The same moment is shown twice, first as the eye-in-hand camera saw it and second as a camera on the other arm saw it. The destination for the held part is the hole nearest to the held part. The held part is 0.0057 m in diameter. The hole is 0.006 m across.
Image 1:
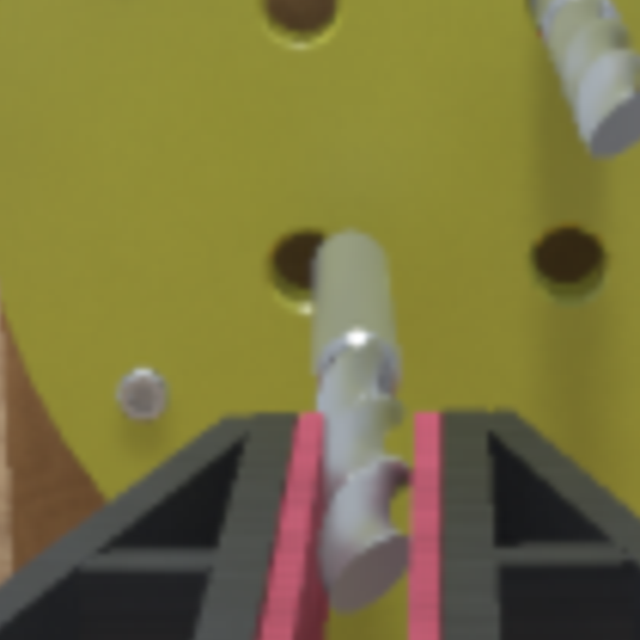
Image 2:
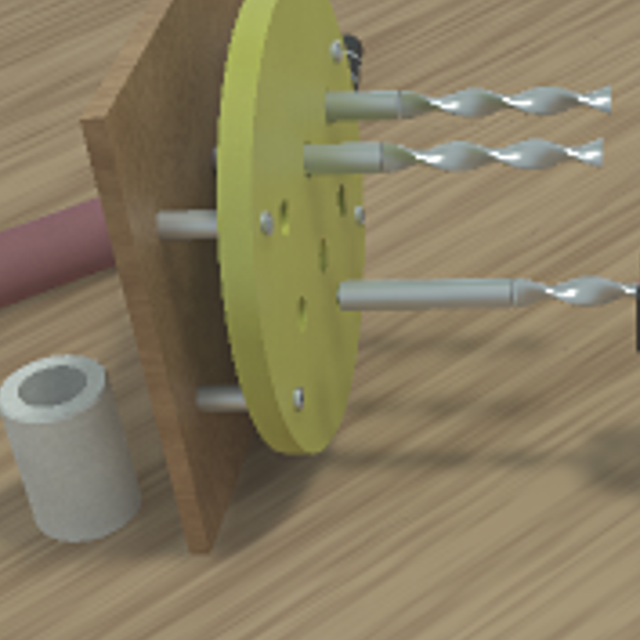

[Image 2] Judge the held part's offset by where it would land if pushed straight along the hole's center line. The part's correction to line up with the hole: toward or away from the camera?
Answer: Toward
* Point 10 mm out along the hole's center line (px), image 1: [304, 298]
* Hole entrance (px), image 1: [306, 270]
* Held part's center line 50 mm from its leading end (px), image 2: [602, 291]
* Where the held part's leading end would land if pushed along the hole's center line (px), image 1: [351, 247]
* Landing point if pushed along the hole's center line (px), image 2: [304, 296]
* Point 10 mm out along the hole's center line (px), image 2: [353, 314]
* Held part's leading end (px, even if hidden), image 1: [350, 266]

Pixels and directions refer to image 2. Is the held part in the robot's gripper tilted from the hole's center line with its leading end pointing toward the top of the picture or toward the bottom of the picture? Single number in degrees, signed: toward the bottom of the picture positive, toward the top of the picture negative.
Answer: 1
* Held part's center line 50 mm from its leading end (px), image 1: [363, 444]

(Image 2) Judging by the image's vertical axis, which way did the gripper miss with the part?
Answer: Up
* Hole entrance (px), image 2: [302, 314]
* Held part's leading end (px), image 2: [339, 296]

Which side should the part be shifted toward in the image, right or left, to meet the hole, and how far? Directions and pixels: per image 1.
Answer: Left, 4 mm

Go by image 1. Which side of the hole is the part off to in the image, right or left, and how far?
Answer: Right, 4 mm
